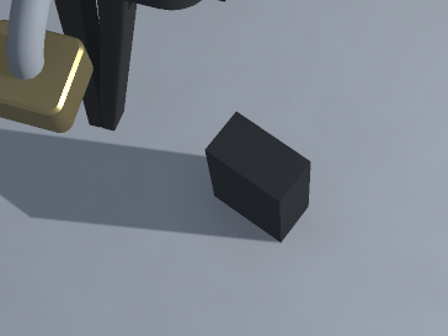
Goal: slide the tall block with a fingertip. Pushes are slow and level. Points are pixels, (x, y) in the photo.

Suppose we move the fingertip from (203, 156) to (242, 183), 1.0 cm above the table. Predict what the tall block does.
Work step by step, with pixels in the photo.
In the photo, it goes mostly right.
The center of mass is at (259, 179). Projected to the push's height, it's at (260, 196).
The push's line passes through the center of mass.
Pushing right, through the center of mass, slides it with almost no turn.
Answer: It slides along with almost no turn.
